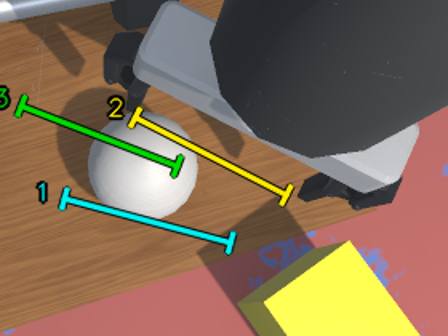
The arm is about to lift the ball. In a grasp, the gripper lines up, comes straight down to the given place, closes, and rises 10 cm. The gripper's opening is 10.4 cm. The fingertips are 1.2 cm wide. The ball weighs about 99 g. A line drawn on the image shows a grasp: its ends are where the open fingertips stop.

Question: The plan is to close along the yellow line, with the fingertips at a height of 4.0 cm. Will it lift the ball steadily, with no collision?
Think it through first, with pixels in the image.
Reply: Open fingertips: [135, 117] and [286, 195]
Way in: a finger hits the ball at [133, 119].
Answer: No.
